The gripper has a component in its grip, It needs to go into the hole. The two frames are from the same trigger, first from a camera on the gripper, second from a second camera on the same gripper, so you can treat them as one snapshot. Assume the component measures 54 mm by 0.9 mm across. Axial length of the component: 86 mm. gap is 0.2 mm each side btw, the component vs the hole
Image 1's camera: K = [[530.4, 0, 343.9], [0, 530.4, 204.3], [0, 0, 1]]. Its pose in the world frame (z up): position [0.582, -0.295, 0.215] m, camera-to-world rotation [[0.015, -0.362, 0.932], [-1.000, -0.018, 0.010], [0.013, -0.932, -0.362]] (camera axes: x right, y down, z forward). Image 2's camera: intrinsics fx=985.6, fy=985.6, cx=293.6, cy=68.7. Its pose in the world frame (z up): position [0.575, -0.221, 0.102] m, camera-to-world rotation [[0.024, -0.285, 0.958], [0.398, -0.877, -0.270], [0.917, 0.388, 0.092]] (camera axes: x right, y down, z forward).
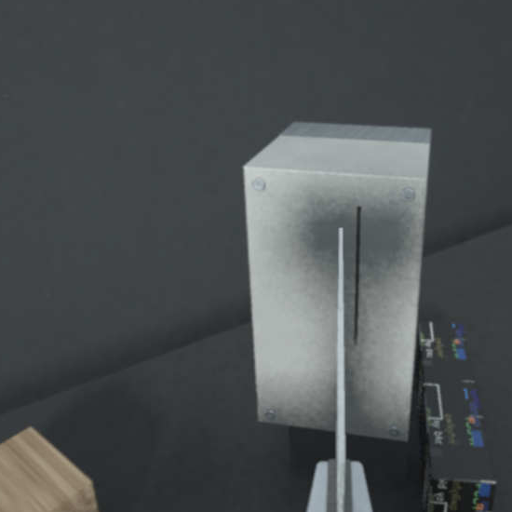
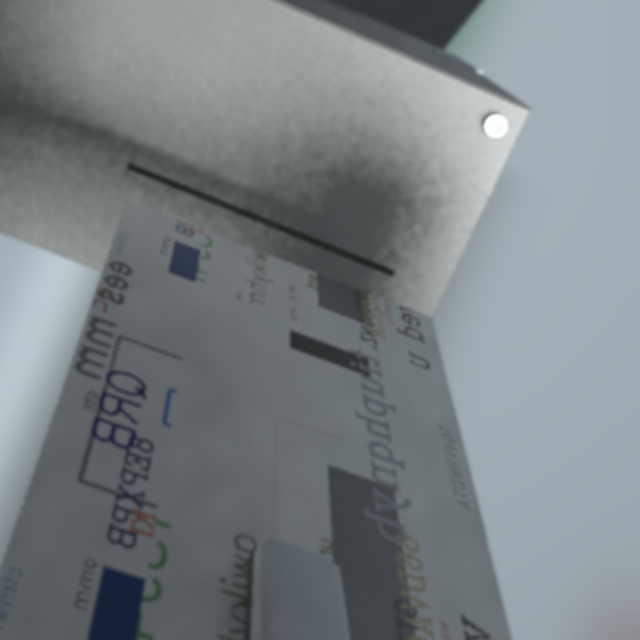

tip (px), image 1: (339, 310)
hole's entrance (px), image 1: (357, 279)
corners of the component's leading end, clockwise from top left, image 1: (339, 232), (342, 232), (339, 381), (337, 381)
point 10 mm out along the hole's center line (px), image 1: (352, 293)
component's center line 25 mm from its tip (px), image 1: (339, 360)
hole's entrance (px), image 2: (262, 220)
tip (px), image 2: (281, 261)
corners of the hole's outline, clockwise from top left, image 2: (133, 164), (391, 268), (388, 275), (130, 170)
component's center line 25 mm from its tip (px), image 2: (280, 352)
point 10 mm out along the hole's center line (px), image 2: (262, 237)
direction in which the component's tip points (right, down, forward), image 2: [-0.01, -0.32, 0.95]
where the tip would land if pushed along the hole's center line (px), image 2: (278, 216)
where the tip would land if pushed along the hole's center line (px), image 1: (352, 272)

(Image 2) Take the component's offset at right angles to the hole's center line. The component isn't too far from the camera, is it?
No, it isn't.

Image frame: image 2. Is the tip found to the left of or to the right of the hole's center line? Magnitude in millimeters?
3 mm right

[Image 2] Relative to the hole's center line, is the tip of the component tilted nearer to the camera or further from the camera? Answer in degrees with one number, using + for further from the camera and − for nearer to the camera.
-10.0

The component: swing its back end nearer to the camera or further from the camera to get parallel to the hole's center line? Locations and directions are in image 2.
nearer

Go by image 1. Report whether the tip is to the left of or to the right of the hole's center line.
left

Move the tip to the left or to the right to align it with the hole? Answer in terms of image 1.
right
